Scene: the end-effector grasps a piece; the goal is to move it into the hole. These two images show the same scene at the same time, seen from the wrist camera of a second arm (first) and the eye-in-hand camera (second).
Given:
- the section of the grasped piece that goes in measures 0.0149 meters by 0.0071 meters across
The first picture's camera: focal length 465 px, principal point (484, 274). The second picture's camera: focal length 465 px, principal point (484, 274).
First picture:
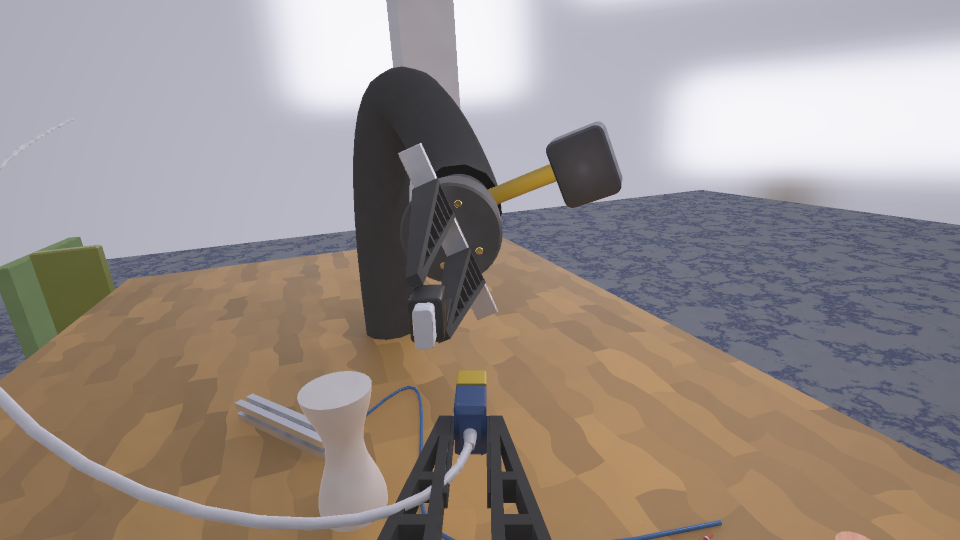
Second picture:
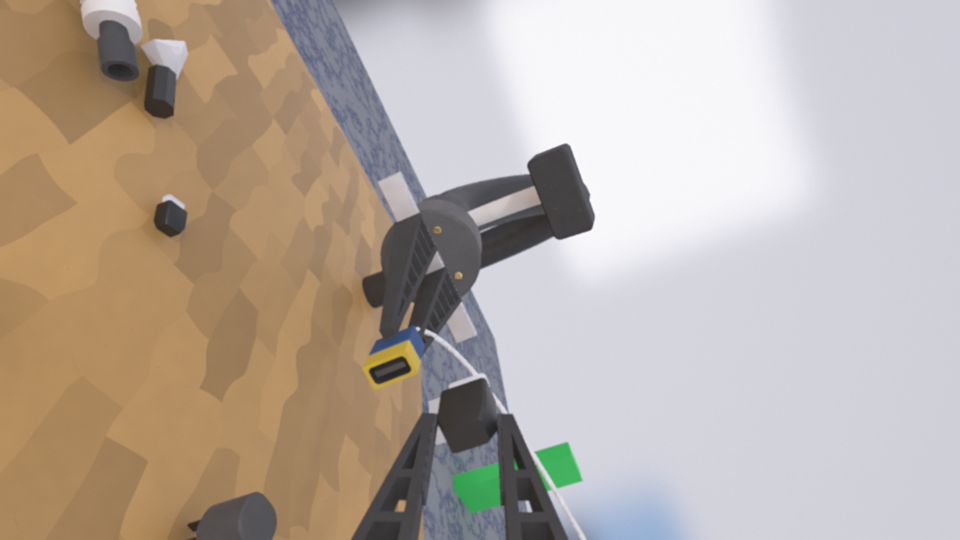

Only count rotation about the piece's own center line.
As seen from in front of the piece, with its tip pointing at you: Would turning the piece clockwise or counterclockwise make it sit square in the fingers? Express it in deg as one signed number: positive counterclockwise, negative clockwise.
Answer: 21.4

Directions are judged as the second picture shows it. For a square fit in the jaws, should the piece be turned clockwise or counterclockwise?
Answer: Clockwise
